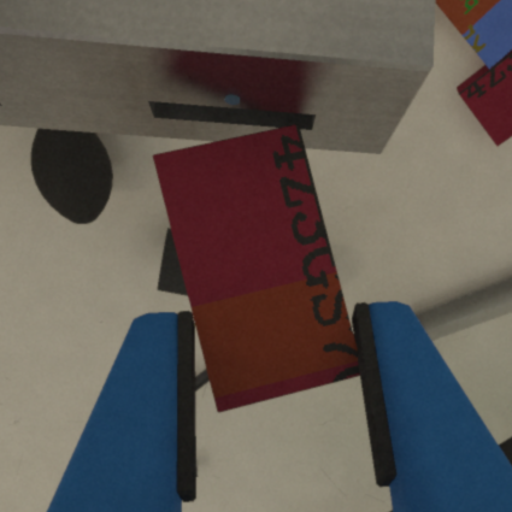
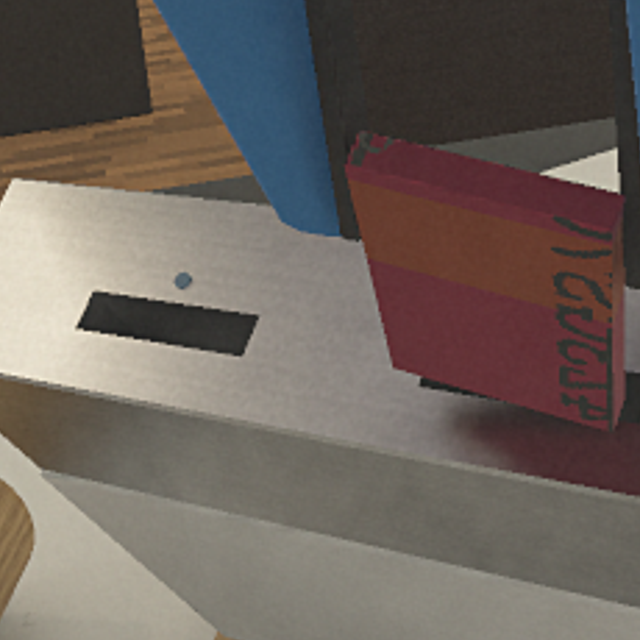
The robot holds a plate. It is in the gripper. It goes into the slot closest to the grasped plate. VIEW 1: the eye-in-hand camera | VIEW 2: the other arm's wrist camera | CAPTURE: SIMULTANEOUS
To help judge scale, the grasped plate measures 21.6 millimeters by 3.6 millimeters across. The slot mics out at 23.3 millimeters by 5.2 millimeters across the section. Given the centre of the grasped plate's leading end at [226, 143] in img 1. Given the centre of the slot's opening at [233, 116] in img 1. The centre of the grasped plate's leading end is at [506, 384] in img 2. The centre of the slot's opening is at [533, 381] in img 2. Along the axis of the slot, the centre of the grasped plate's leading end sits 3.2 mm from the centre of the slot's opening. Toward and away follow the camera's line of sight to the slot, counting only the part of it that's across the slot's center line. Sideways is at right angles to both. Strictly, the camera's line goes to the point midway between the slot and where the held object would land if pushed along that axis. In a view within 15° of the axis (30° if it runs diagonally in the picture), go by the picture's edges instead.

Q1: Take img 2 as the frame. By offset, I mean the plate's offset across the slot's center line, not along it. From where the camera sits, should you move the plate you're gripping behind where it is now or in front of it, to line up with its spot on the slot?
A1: Behind

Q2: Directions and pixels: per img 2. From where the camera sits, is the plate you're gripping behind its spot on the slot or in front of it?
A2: In front

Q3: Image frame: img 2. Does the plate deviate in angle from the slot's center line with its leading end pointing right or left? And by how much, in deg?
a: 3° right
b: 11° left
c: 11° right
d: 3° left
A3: b

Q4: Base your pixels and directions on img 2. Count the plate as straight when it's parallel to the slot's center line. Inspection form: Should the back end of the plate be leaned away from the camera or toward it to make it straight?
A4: The back end should be leaned 12° away from the camera.

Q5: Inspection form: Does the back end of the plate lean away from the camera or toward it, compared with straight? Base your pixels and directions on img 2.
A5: The back end leans 12° toward the camera.

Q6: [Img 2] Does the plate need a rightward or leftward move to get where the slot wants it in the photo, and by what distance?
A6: Rightward, 2.3 mm

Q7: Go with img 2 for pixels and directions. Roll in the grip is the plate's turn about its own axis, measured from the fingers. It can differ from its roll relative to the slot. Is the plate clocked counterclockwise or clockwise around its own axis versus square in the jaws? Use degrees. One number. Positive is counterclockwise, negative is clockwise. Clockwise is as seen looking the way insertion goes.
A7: 0
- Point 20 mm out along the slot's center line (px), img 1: [227, 254]
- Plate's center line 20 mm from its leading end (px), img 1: [260, 274]
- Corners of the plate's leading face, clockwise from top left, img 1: [152, 154], [298, 123], [296, 133], [156, 163]
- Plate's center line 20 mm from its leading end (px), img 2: [494, 286]
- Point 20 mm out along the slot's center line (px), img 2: [461, 273]
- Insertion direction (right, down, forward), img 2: [0.47, 0.54, 0.70]
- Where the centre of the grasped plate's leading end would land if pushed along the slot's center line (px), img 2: [517, 399]
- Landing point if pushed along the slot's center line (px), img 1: [227, 122]
